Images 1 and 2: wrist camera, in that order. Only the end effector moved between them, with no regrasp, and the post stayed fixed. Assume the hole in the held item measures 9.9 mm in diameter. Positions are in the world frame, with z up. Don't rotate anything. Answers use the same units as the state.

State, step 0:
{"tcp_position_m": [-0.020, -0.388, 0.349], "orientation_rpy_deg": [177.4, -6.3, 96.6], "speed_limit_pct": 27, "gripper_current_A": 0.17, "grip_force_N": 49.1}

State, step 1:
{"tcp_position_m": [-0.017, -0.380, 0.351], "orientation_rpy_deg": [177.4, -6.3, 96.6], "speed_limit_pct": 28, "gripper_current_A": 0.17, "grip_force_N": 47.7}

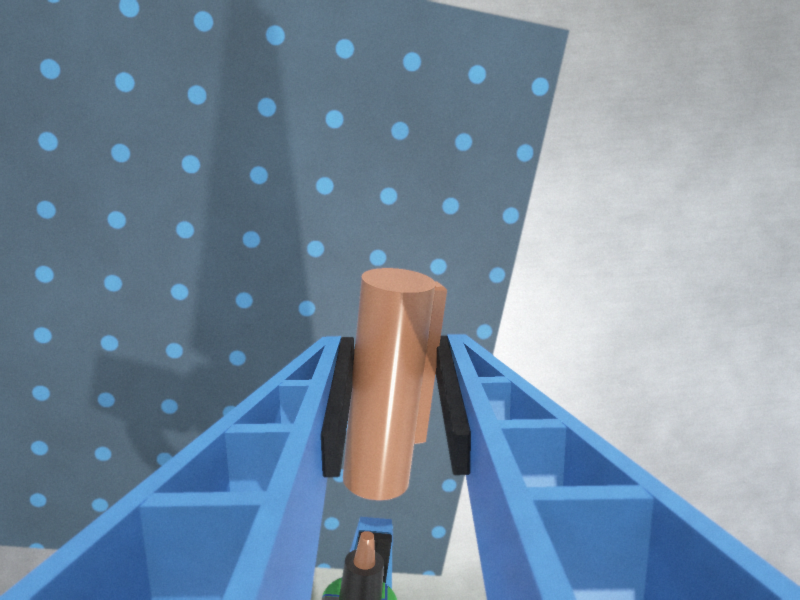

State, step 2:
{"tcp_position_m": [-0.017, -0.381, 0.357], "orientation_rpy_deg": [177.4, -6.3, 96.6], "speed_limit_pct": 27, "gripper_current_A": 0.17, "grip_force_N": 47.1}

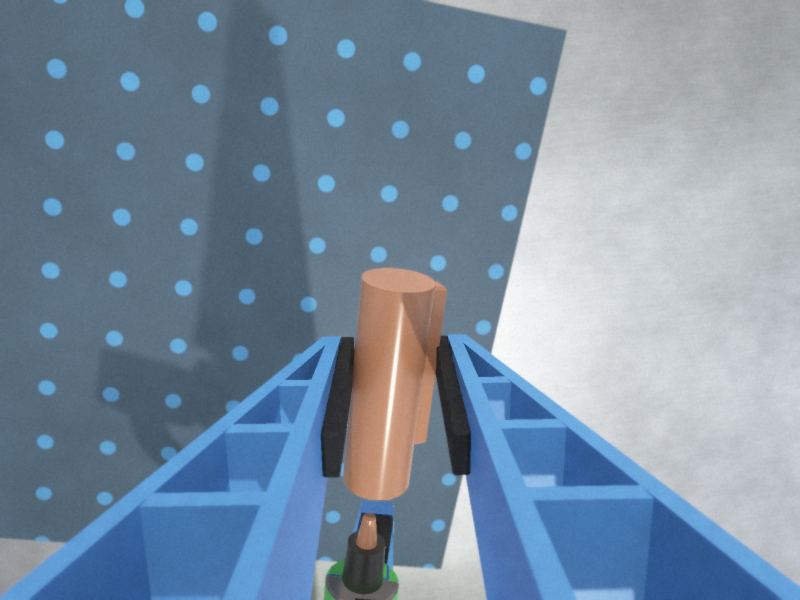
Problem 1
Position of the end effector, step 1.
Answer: [-0.017, -0.380, 0.351]

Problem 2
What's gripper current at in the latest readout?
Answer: 0.17 A

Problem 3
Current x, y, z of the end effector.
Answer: [-0.017, -0.381, 0.357]

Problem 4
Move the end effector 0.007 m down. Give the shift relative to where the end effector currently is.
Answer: [0.000, 0.000, -0.007]
